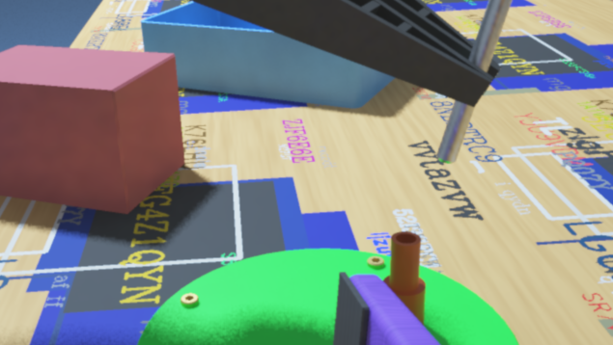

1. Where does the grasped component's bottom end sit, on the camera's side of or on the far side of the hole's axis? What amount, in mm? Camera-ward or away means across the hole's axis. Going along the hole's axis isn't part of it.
0 mm
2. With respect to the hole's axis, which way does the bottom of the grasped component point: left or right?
left
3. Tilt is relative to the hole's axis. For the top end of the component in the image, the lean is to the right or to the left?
right
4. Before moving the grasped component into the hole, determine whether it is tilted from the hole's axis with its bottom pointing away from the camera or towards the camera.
towards
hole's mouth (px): (405, 238)
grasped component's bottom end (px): (445, 161)
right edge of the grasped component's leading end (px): (451, 163)
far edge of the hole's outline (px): (406, 233)
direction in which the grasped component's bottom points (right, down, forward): [-0.23, 0.91, 0.34]
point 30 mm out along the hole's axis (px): (410, 137)
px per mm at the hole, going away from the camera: 1.8
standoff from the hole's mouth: 24 mm
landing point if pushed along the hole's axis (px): (439, 241)
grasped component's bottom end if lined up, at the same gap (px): (409, 159)
